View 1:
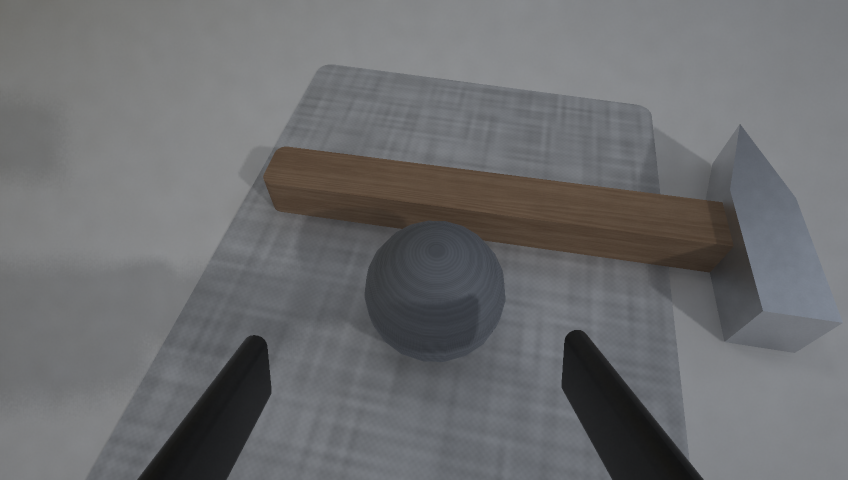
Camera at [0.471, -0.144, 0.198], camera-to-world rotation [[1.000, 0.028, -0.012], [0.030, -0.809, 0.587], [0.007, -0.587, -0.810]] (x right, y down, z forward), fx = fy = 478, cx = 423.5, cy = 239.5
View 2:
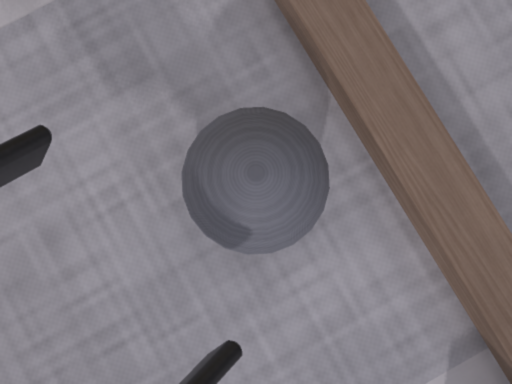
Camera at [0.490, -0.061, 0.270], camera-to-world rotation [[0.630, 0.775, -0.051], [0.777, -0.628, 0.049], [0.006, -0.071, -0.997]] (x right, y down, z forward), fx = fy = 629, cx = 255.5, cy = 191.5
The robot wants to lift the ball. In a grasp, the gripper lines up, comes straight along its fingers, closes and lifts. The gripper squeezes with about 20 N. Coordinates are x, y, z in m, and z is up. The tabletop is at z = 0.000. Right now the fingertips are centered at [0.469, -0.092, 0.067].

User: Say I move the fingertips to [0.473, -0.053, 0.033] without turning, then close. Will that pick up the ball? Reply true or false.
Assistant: true

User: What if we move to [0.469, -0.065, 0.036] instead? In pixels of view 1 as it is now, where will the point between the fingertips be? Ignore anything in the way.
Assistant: [420, 323]

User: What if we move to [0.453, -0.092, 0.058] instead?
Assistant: [363, 373]

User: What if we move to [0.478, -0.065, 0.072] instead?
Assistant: [450, 273]
